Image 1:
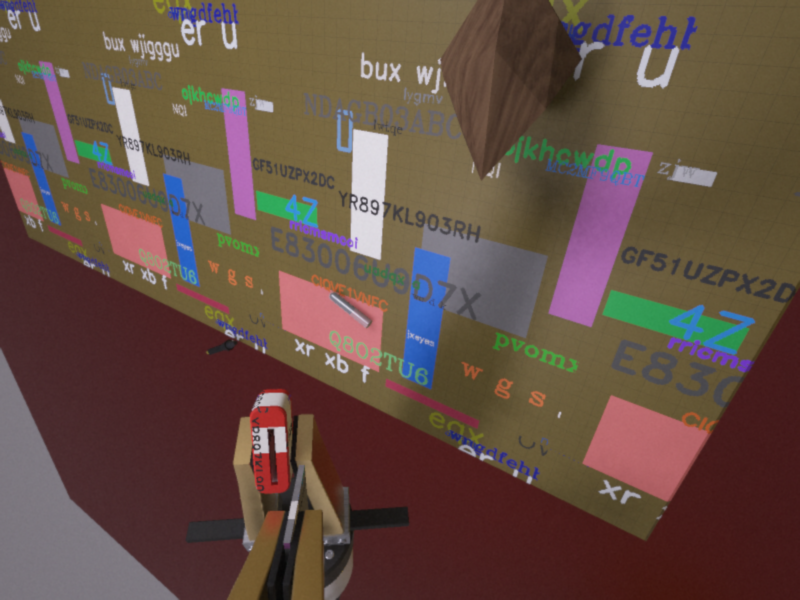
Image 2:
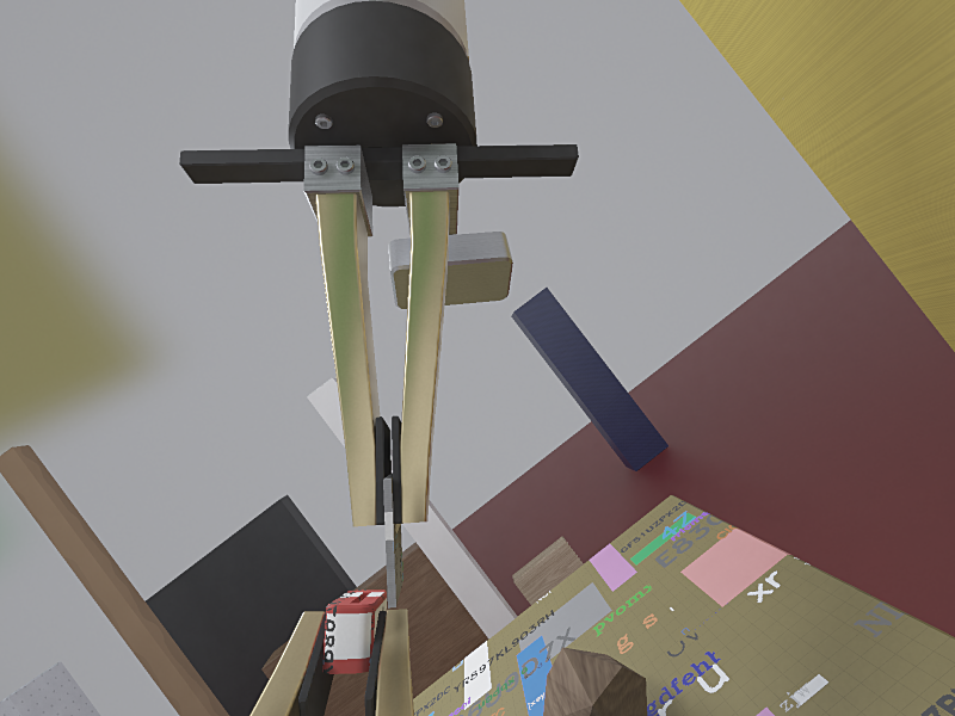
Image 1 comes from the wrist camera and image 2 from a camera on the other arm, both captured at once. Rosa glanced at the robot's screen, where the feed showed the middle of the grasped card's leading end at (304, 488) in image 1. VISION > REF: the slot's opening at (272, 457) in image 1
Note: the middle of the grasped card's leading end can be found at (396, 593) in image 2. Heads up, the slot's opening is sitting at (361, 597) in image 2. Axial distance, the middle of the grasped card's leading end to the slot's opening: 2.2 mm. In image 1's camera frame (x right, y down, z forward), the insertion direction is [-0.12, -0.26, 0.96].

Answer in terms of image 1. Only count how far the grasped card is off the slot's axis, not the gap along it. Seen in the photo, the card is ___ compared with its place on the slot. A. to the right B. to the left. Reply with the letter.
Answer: A
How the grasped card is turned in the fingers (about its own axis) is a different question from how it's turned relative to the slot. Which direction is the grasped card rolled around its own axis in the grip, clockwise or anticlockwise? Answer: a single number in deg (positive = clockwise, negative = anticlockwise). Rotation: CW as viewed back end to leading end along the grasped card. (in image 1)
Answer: 0
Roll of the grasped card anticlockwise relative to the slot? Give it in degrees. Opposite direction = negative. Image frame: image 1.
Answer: 0
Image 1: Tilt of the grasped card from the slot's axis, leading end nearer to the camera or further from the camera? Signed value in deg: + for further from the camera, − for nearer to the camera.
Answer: -10
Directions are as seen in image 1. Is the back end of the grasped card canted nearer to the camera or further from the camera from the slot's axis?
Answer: Further
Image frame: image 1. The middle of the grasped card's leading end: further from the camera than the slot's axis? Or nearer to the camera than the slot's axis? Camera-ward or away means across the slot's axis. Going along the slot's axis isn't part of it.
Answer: Further
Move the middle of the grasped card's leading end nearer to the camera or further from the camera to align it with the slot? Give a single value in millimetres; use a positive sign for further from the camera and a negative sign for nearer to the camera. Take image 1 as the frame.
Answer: -10
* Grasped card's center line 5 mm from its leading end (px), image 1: (302, 498)
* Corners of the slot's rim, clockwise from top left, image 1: (267, 428), (274, 428), (278, 484), (271, 485)
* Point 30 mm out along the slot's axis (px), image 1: (257, 514)
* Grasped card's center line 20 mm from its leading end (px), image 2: (393, 519)
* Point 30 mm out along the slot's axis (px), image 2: (366, 493)
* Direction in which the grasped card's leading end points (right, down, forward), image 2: [0.06, 0.99, -0.13]
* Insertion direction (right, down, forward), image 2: [0.01, 0.95, -0.30]
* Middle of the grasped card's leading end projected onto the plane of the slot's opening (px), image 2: (396, 602)
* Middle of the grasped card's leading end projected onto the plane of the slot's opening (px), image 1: (304, 484)
